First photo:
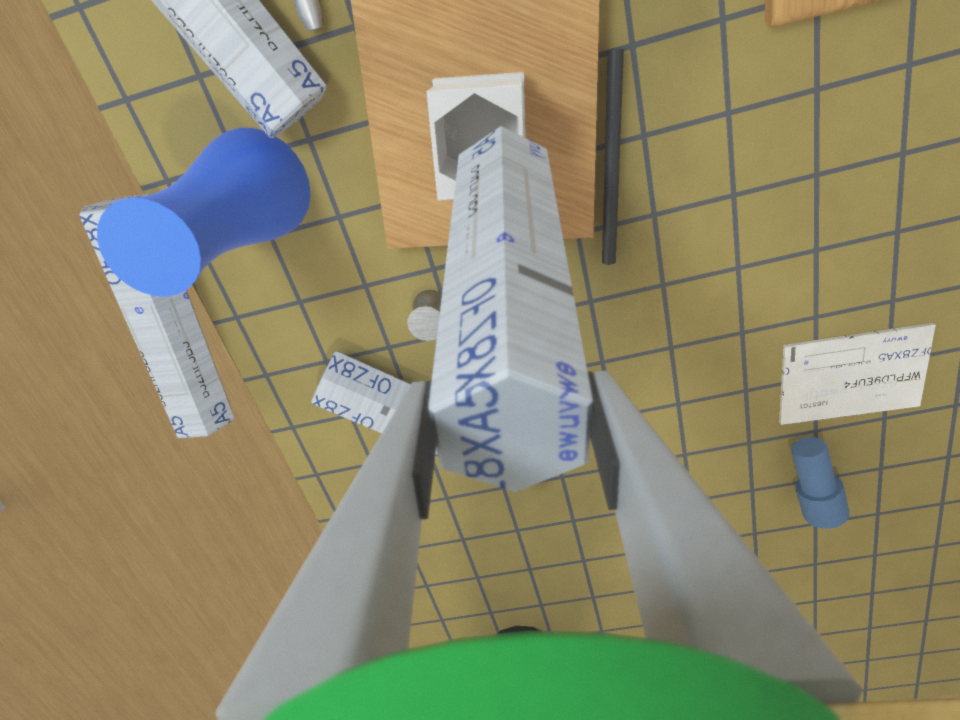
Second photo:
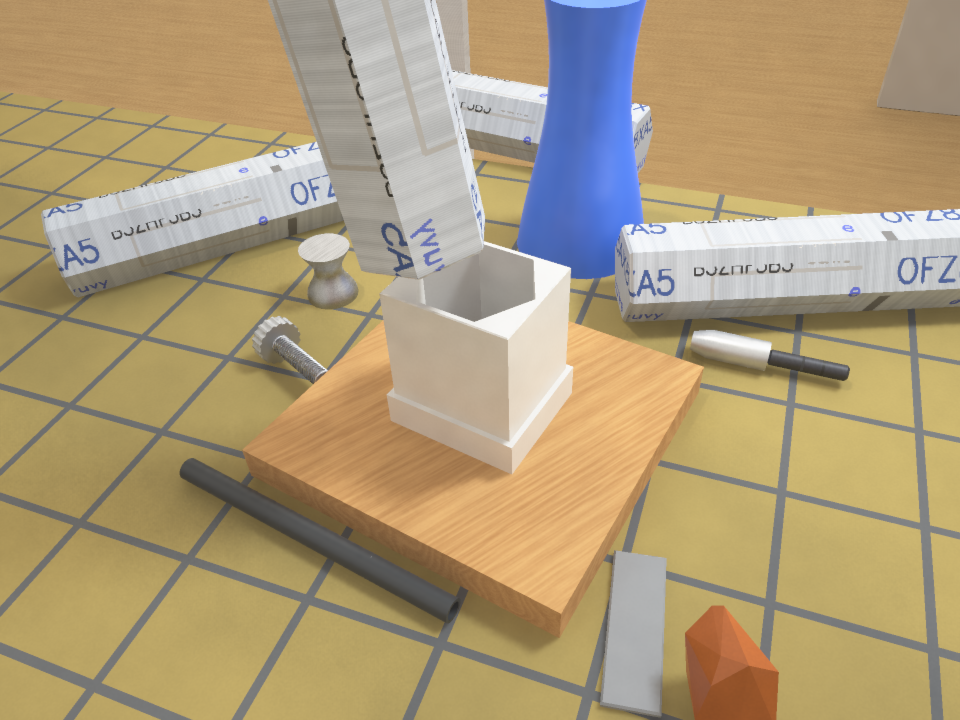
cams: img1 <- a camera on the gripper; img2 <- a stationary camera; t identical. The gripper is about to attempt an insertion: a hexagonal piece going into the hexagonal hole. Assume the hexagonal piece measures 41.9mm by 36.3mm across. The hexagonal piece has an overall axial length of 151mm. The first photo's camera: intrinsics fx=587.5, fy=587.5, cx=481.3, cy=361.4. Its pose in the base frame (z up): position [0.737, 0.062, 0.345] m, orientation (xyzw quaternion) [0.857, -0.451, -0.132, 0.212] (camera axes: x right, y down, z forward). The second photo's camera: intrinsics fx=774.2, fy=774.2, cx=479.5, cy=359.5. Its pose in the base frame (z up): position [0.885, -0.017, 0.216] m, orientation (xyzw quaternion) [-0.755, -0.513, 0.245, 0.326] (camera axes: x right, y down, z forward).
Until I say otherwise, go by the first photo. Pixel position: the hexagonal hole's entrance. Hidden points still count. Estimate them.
x=477, y=145
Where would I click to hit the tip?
x=503, y=174
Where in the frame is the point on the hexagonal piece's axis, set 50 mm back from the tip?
x=505, y=231
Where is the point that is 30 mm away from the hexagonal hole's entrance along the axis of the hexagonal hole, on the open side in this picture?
x=474, y=157
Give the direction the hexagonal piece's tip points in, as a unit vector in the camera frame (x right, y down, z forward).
[0.02, -0.65, 0.76]
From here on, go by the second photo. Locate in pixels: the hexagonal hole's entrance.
x=476, y=279
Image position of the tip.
x=425, y=246
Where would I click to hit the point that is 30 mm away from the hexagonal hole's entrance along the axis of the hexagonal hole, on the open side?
x=472, y=195
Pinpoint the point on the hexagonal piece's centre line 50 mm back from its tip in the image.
x=378, y=79
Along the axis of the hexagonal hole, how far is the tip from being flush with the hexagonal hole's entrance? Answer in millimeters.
15.6 mm
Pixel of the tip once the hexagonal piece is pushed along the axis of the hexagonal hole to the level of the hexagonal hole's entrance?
x=429, y=288
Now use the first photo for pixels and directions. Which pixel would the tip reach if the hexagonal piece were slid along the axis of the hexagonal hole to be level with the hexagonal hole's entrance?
x=503, y=167
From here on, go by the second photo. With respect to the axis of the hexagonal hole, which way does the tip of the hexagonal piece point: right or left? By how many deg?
Right, 10°
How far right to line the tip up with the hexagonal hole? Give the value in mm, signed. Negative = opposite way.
14.8
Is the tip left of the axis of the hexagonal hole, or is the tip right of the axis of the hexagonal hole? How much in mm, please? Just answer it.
Left, 14.8 mm
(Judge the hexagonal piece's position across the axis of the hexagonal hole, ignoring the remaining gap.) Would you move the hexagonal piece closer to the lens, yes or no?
No
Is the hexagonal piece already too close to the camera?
Yes
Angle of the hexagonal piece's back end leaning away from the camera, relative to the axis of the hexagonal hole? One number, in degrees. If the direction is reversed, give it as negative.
7
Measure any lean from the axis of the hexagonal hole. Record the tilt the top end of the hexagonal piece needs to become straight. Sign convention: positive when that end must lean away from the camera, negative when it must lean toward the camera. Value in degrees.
-7°
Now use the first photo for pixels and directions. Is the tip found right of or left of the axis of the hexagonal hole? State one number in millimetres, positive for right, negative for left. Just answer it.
11.7
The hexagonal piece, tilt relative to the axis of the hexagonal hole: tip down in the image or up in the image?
Up
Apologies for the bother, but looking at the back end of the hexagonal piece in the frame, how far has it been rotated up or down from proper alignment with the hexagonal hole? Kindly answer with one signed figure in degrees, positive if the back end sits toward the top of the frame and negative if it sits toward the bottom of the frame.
-12°
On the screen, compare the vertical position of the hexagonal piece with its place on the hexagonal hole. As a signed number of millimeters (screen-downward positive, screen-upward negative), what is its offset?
+9.5 mm
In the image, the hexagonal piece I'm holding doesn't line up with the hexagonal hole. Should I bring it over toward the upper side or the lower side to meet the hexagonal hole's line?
upper
